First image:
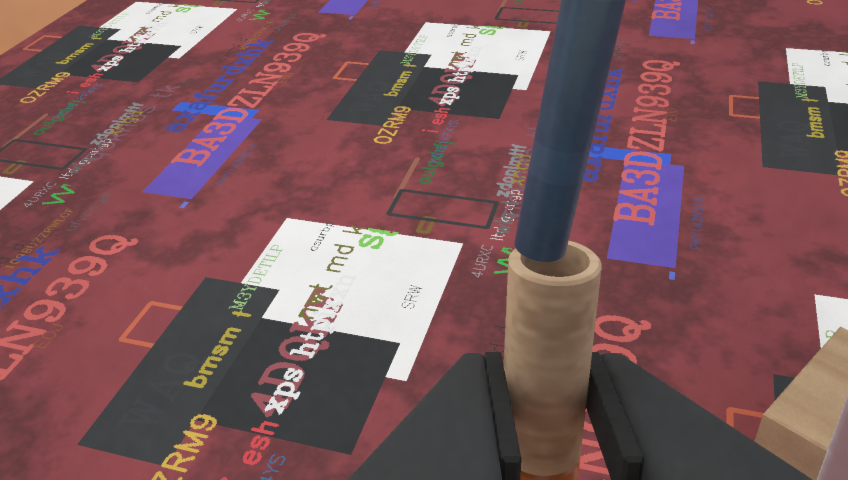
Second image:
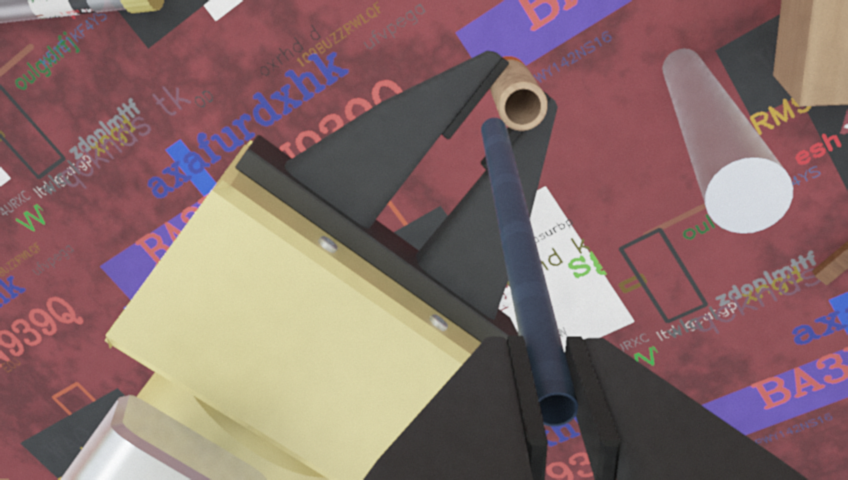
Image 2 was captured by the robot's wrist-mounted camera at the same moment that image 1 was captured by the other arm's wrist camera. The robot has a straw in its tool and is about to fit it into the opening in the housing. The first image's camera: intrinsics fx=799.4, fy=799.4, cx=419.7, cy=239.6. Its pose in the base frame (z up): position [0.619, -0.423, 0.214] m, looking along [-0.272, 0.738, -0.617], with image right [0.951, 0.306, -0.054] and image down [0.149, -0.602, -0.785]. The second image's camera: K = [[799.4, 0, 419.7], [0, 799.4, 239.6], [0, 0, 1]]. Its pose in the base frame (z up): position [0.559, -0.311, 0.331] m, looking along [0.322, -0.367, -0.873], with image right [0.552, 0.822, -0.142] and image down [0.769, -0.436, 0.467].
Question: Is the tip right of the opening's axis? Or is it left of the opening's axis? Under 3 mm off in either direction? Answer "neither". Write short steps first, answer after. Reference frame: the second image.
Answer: Tip at (493, 129), opening at (522, 106)
Gap along the axis ≈ 6.0 mm
Pushed straight in, it lands at (491, 123)
Its miss has a component of 30.4 px left
Scale that way ≈ 4.25 px/mm
Offset = 30.4 / 4.25 = 7.2 mm
Answer: left
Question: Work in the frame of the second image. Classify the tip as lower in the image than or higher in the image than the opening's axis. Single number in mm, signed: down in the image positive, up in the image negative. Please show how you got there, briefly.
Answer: Tip at (493, 129), opening at (522, 106)
Gap along the axis ≈ 6.0 mm
Pushed straight in, it lands at (491, 123)
Its miss has a component of 16.3 px down in the image
Scale that way ≈ 4.19 px/mm
Offset = 16.3 / 4.19 = 3.9 mm
Answer: 3.9
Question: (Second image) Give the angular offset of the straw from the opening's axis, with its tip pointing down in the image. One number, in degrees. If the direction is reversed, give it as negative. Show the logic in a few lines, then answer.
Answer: Tip at (493, 129)
50 mm back along its center line: (518, 240)
If it were straight, that would be at (516, 201)
The difference has a component of 39.7 px down in the image
At about 5.4 px/mm, that's 39.7 / 5.4 = 7.4 mm
Its tail end leans asin(7.4 / 50) = 9° that way, so its tip points up in the image
Answer: -9
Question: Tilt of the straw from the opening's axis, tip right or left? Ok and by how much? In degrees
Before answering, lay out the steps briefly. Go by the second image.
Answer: Tip at (493, 129)
50 mm back along its center line: (518, 240)
If it were straight, that would be at (516, 201)
The difference has a component of 3.9 px right
At about 5.77 px/mm, that's 3.9 / 5.77 = 0.7 mm
Its tail end leans asin(0.7 / 50) = 1° that way, so its tip points left
Answer: 1° left
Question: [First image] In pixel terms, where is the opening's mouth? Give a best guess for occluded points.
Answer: (554, 259)
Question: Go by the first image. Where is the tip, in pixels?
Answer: (540, 246)
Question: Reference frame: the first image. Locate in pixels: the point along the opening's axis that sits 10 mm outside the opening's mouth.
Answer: (560, 186)
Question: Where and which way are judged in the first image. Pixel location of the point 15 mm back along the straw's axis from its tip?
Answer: (565, 127)
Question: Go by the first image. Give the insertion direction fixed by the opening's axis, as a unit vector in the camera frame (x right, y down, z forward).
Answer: [0.01, 0.88, 0.48]
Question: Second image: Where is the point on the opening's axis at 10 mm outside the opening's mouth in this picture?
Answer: (527, 116)
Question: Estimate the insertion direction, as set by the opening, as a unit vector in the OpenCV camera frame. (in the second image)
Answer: [0.01, -0.38, 0.93]
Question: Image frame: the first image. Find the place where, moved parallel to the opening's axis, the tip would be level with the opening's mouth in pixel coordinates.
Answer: (537, 291)
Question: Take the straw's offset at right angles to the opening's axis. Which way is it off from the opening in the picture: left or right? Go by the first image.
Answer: Left
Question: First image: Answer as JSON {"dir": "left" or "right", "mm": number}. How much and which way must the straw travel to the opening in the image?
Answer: {"dir": "right", "mm": 1.8}
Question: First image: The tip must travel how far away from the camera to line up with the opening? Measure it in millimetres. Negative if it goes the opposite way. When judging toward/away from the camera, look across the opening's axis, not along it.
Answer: 7.9
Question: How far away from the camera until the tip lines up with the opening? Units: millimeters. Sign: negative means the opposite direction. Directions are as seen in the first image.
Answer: 7.9
